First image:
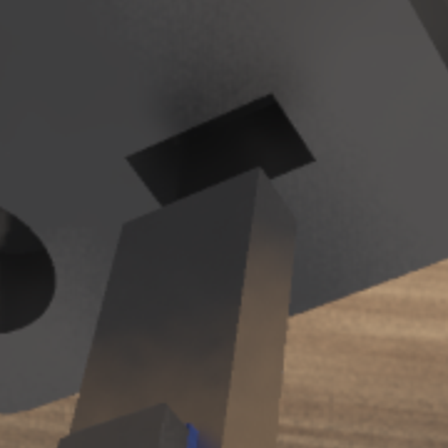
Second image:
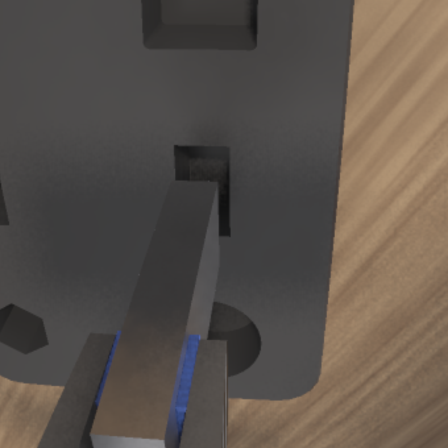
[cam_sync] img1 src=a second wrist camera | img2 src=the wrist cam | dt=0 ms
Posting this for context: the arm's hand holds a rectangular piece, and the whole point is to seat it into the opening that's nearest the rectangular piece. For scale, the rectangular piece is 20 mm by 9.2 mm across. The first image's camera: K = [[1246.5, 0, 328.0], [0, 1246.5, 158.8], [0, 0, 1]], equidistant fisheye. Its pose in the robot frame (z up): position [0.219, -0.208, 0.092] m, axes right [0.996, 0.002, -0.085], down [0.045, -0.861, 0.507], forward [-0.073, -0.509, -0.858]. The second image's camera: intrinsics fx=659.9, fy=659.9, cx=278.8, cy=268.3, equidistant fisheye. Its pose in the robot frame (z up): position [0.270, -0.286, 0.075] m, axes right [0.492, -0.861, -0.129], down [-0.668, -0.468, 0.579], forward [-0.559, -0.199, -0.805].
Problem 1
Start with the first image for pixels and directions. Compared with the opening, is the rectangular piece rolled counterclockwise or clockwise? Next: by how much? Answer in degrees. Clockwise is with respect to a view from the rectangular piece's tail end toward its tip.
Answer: 0.0 degrees
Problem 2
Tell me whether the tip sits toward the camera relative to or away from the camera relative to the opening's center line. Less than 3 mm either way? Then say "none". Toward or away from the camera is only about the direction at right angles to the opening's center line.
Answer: none
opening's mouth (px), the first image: (219, 159)
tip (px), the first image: (209, 222)
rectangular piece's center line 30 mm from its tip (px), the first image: (177, 397)
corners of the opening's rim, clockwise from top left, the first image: (124, 157), (271, 92), (316, 160), (171, 220)
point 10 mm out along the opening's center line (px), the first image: (211, 205)
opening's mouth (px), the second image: (202, 192)
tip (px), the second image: (196, 224)
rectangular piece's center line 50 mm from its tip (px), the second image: (153, 408)
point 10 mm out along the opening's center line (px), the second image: (196, 216)
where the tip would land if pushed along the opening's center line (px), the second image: (204, 192)
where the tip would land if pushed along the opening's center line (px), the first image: (220, 160)
